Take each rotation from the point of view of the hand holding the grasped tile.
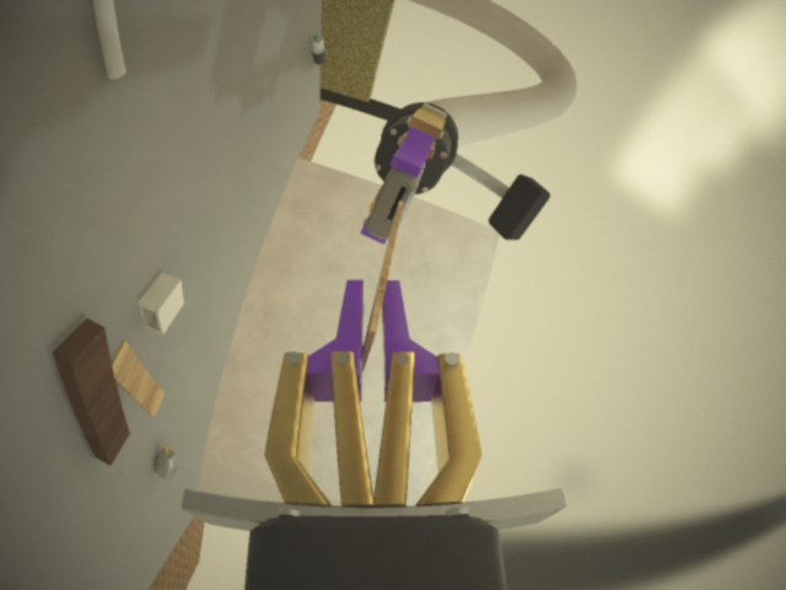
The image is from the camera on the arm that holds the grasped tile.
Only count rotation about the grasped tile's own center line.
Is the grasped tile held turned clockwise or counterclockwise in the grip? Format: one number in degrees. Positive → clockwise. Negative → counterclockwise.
12
